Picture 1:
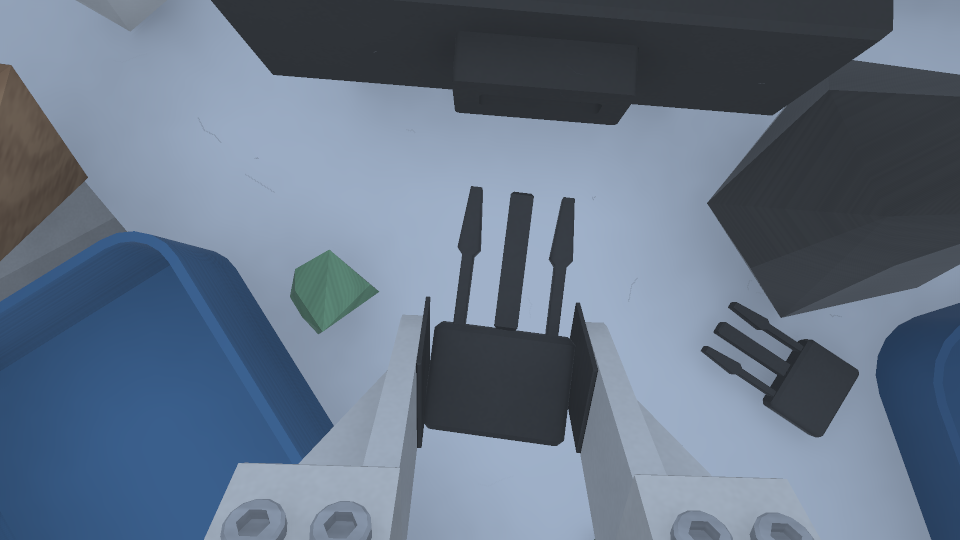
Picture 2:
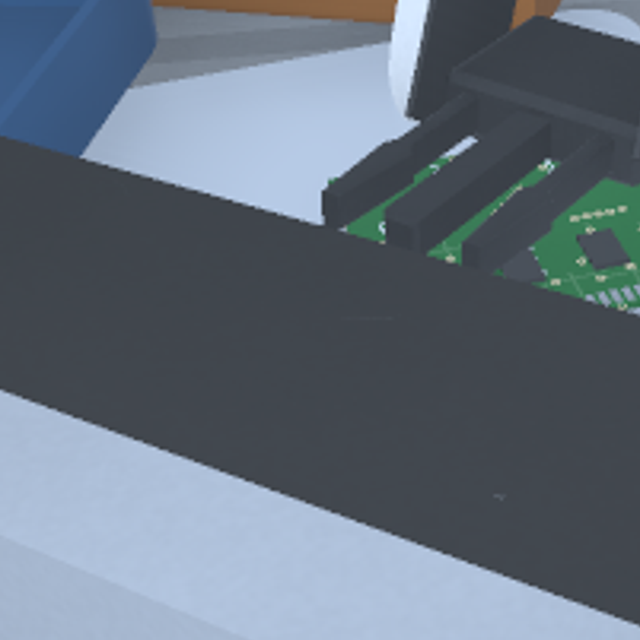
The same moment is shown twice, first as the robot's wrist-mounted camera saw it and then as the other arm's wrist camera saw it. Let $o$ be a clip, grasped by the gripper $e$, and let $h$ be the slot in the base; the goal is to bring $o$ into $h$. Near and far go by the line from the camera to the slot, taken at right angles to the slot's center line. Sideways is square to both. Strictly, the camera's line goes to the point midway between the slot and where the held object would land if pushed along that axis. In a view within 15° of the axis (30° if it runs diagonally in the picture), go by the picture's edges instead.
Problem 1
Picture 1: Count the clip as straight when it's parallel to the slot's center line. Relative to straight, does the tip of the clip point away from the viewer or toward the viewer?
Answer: toward
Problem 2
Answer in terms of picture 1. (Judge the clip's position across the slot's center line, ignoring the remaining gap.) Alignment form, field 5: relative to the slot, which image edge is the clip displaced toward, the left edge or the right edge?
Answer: Left edge
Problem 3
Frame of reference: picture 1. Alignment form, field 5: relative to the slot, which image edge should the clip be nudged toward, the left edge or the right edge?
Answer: Right edge
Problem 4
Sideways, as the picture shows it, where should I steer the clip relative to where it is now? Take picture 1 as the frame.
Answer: Further right
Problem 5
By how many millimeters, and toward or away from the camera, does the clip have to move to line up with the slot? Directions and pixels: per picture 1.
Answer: 3 mm toward the camera.
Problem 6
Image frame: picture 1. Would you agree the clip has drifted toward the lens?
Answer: No
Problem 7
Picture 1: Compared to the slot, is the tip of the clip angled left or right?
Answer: Right.
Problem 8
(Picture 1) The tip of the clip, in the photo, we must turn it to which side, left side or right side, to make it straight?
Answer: left
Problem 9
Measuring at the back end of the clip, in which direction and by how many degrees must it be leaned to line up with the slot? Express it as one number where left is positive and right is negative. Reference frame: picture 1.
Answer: -3°
